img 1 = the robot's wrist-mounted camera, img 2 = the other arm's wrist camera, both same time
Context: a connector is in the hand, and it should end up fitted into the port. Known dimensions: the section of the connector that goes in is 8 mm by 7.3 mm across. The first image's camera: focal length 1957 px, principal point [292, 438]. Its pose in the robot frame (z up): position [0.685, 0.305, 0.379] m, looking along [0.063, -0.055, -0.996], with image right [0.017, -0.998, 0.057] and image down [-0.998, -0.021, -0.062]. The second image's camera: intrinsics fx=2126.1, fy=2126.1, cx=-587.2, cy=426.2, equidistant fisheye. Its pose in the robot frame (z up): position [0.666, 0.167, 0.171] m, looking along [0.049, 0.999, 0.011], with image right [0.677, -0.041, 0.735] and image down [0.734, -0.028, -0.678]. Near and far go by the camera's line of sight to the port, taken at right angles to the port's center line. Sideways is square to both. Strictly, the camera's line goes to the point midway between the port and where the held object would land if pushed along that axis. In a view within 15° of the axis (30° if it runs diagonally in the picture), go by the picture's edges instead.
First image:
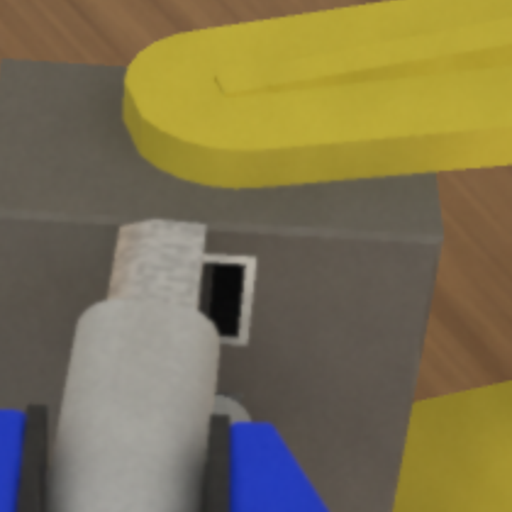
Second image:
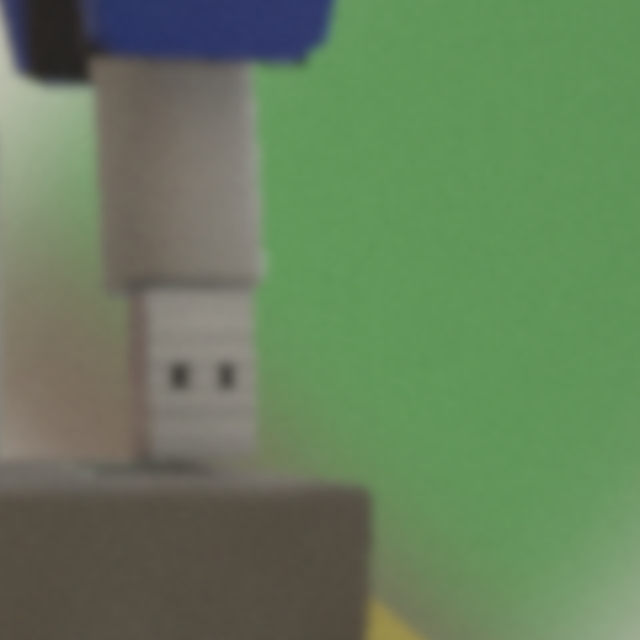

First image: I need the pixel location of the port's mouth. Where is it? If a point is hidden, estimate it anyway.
[198, 298]
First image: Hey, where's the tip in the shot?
[161, 255]
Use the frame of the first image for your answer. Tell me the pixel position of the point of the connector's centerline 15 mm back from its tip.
[144, 371]
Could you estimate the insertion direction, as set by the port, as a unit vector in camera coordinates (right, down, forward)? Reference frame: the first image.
[-0.03, -0.69, 0.72]
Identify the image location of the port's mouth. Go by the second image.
[137, 469]
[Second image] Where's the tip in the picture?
[186, 460]
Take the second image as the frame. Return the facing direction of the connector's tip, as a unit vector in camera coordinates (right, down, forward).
[0.01, 1.00, -0.04]
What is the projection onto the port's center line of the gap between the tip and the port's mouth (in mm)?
0
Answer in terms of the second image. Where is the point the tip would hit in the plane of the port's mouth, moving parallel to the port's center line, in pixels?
[186, 466]
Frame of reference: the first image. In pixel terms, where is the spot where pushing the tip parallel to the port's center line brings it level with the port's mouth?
[161, 252]
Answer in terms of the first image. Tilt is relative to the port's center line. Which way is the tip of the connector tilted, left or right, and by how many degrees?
Right, 4 degrees
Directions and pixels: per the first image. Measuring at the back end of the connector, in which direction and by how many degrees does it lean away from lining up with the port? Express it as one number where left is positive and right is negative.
+4°
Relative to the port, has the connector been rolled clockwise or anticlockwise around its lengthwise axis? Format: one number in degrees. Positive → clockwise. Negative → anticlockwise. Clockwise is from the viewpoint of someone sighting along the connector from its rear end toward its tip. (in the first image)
0
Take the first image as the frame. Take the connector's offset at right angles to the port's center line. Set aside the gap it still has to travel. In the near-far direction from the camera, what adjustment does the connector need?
Move it farther from the camera.
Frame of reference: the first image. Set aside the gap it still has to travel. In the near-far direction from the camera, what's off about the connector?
It's too near the camera.
